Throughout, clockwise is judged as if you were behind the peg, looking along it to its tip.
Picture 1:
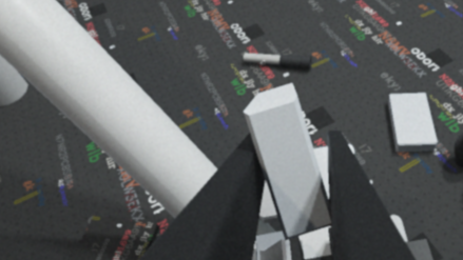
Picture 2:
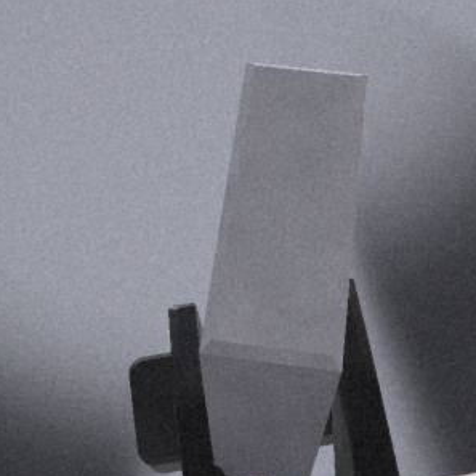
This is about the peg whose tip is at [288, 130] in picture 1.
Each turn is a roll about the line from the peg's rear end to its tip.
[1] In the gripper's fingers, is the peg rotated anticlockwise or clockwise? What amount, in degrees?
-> anticlockwise, 15°
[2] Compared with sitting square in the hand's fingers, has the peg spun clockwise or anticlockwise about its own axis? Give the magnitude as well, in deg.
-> anticlockwise, 15°
